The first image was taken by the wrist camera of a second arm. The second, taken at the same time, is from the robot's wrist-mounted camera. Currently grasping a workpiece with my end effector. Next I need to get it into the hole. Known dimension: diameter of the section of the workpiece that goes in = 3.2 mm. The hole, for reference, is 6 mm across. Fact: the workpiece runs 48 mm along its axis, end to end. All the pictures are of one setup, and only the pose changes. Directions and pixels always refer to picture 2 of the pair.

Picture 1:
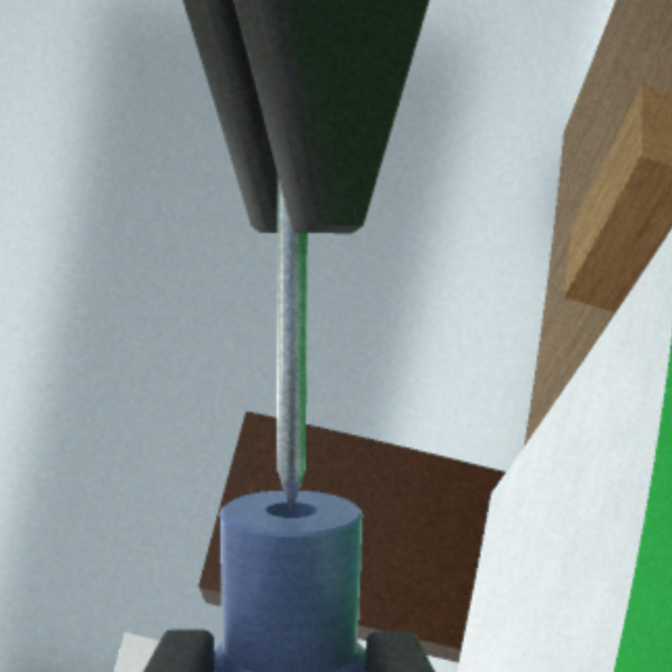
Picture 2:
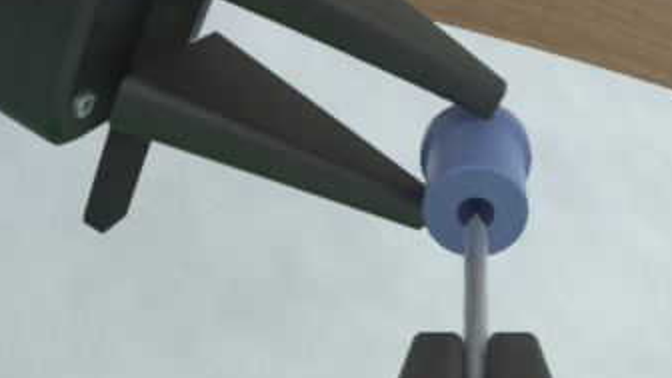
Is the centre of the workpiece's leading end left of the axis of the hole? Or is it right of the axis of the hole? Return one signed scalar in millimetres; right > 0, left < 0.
0.0
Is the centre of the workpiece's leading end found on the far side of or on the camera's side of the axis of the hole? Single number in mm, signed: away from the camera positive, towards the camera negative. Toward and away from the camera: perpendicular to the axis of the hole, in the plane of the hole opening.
0.0
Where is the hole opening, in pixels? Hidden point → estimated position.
[475, 213]
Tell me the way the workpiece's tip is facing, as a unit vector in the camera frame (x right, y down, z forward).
[0.01, -0.57, 0.82]
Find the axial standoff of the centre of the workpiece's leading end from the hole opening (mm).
0.2 mm

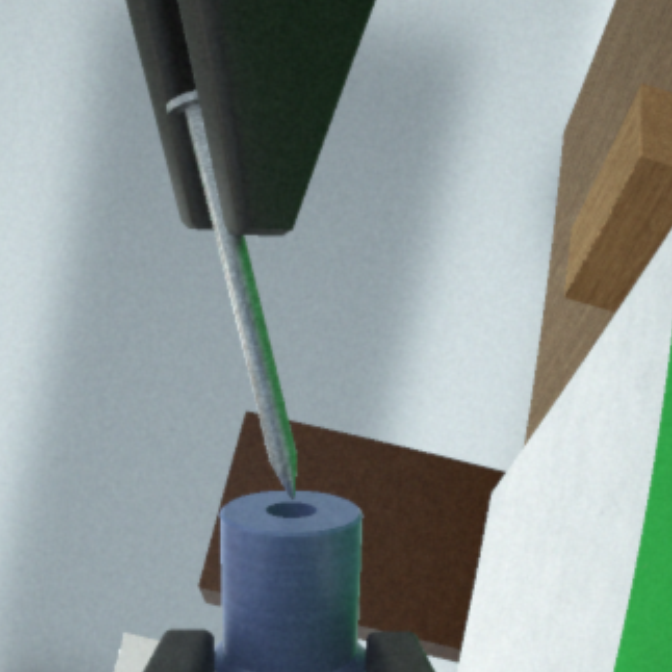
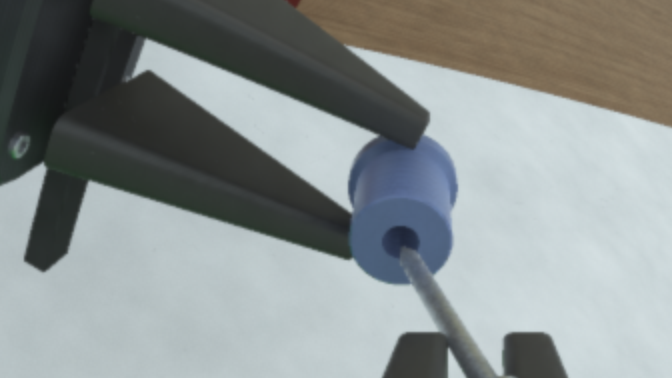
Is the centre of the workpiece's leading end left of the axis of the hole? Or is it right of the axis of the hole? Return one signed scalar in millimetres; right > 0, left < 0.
0.3
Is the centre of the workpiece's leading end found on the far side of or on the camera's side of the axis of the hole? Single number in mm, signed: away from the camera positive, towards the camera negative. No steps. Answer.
0.3
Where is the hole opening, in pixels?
[400, 242]
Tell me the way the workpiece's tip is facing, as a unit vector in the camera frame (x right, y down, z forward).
[-0.28, -0.41, 0.87]
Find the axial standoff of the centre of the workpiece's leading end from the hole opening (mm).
1.2 mm

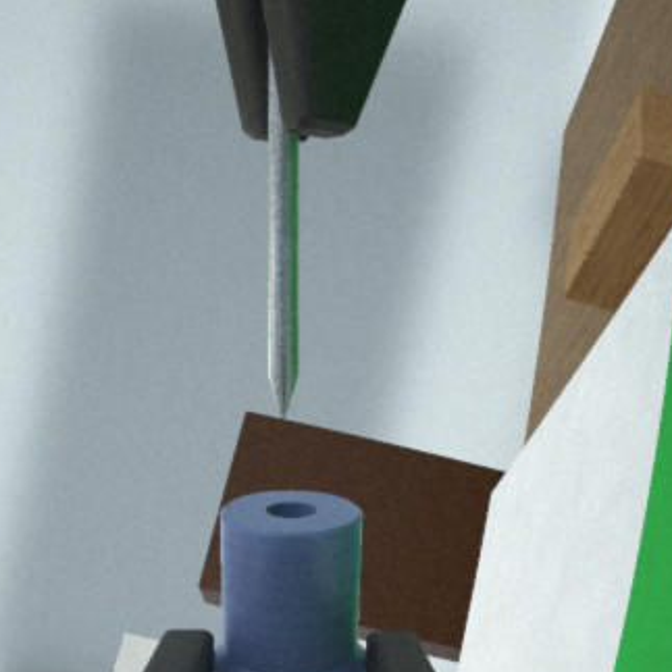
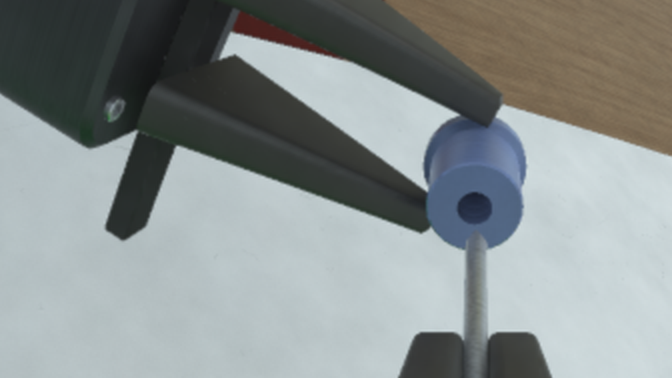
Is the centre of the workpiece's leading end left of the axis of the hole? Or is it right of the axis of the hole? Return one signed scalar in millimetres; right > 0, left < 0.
0.2
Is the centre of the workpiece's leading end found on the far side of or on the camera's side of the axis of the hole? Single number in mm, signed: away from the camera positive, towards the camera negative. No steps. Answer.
-0.9
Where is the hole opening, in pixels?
[474, 208]
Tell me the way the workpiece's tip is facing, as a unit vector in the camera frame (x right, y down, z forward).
[0.02, -0.49, 0.87]
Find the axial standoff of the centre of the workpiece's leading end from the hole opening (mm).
10.8 mm

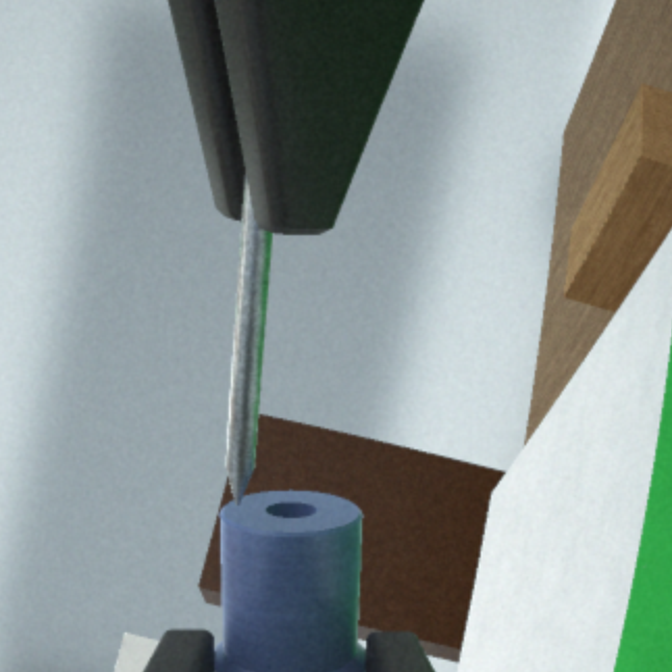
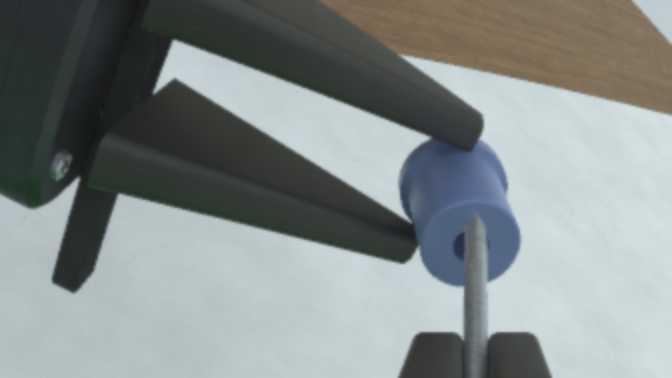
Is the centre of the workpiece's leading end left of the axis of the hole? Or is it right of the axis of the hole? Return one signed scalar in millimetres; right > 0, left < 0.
2.2
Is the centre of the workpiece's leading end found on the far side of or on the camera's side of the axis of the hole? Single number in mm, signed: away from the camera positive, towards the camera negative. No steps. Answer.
-6.2
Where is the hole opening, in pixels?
[471, 245]
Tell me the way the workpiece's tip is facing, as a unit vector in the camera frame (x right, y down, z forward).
[0.01, -0.57, 0.82]
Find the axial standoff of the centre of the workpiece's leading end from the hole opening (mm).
1.5 mm

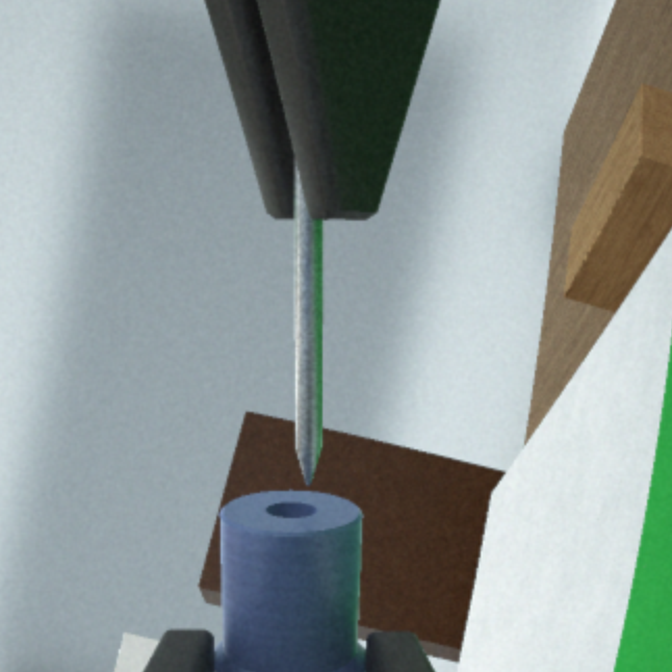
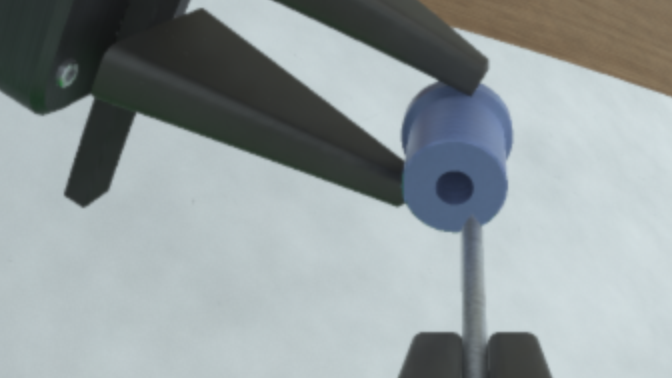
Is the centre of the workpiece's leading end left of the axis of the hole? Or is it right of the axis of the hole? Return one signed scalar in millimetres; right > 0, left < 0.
2.8
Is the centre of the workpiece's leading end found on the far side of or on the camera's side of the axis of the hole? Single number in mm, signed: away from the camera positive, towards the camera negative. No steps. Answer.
3.8
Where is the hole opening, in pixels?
[454, 188]
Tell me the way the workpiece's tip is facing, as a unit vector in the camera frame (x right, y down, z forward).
[0.00, -0.57, 0.82]
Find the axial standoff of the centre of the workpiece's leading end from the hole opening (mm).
1.7 mm
